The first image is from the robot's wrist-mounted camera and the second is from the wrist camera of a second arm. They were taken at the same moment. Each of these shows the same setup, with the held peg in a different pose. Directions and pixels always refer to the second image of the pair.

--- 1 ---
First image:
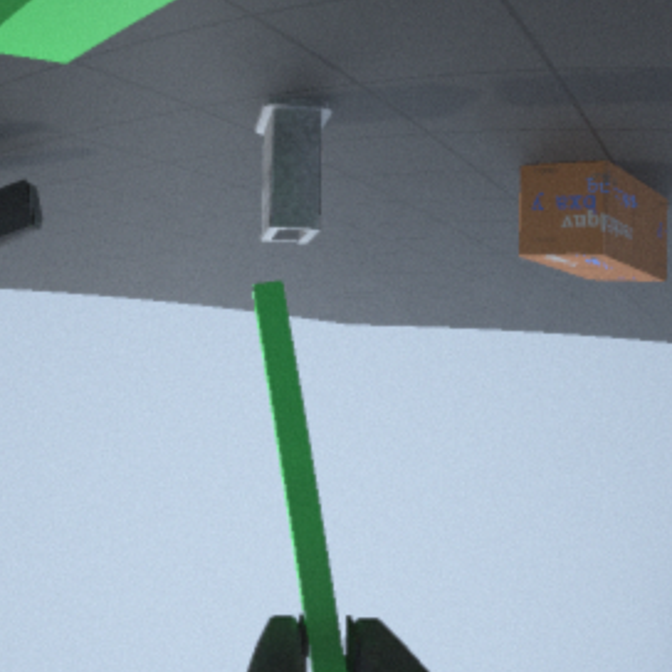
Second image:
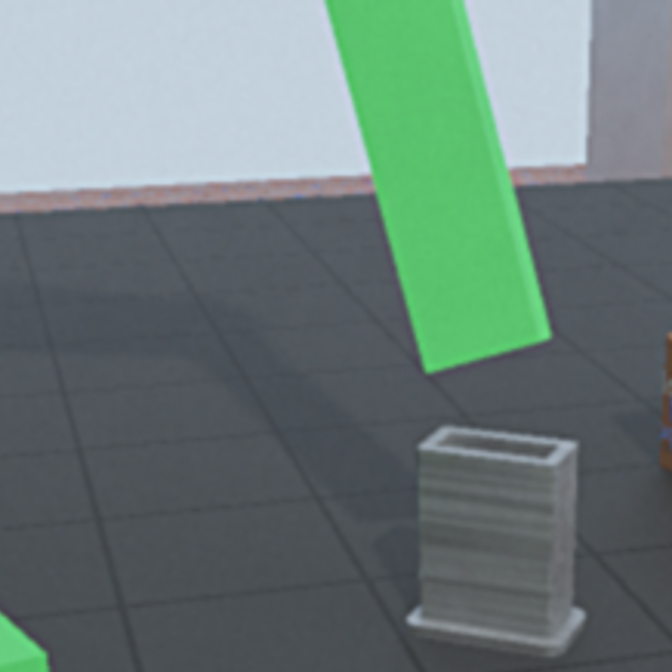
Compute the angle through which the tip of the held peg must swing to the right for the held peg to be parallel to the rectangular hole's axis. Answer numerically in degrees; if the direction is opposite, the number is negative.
-15.7

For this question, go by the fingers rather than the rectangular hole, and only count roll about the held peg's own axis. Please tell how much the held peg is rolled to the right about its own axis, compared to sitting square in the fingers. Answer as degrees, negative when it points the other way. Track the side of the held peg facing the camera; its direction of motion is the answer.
1.7

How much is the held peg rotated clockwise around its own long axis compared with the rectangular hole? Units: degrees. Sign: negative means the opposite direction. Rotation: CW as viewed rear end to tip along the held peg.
-5.5

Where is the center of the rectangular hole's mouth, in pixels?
(498, 445)

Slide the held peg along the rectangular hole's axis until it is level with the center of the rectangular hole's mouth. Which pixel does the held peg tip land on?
(488, 454)

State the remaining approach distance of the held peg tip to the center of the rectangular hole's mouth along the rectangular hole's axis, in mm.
15 mm

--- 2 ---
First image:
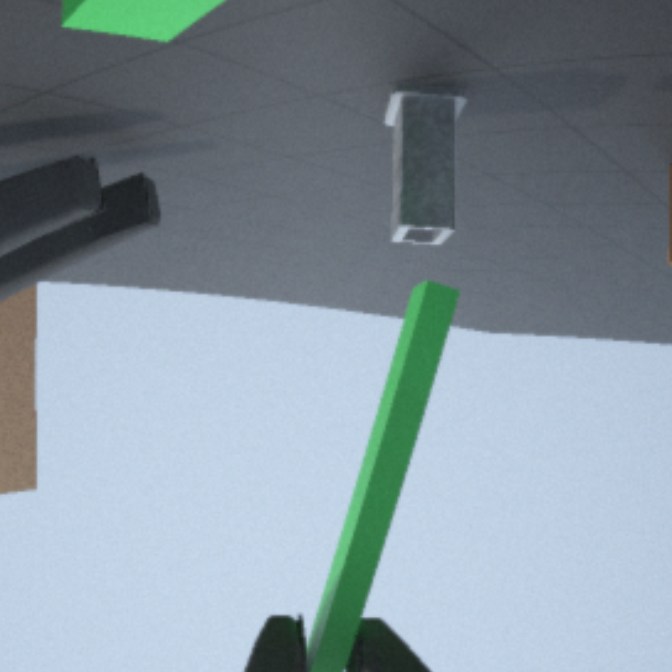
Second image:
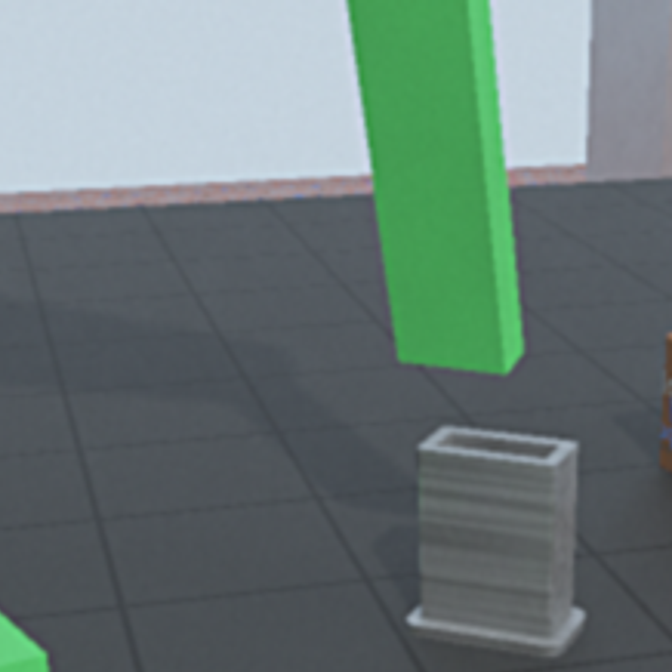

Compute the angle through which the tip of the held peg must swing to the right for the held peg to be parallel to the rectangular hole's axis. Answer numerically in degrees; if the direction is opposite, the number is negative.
-6.0

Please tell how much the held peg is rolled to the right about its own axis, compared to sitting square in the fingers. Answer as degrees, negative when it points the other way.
-0.1

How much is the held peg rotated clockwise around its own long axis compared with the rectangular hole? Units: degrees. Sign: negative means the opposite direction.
3.6

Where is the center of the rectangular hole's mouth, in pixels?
(498, 445)

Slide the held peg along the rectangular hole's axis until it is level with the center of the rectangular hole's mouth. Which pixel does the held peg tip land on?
(460, 435)

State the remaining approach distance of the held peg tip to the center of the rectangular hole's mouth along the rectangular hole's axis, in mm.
12 mm

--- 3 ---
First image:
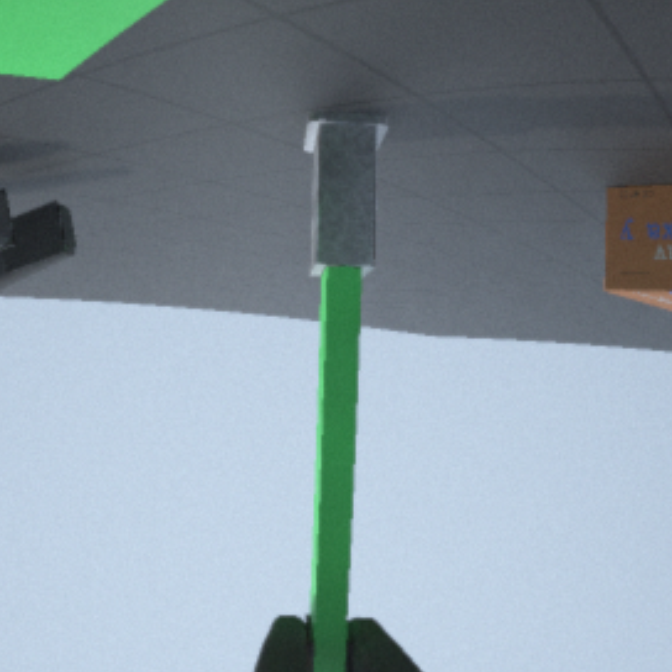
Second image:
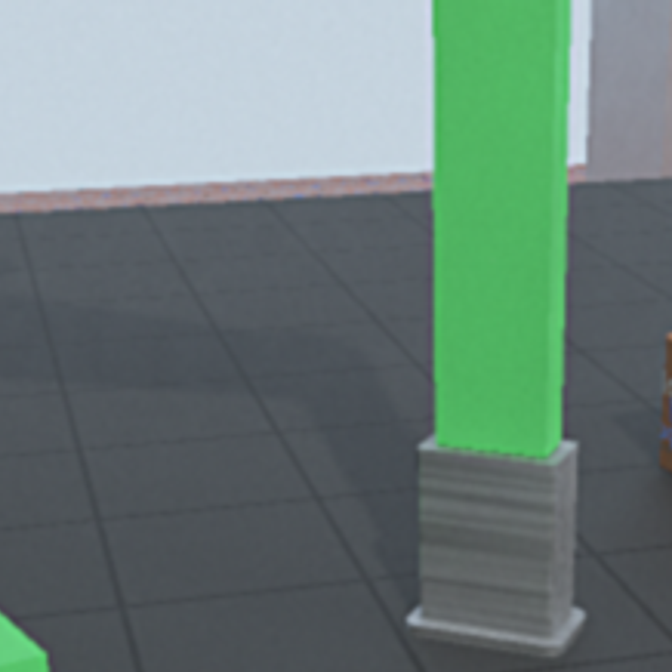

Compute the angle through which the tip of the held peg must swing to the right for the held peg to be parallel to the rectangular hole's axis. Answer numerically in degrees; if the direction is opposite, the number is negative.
0.0

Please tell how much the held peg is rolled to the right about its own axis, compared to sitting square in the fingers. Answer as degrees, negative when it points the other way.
0.0

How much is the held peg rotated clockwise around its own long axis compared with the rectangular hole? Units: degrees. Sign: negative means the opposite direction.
0.0

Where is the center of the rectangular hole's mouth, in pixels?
(498, 445)

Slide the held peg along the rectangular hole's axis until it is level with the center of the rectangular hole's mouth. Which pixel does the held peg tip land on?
(498, 445)

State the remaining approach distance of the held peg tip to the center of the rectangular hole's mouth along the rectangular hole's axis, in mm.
0 mm
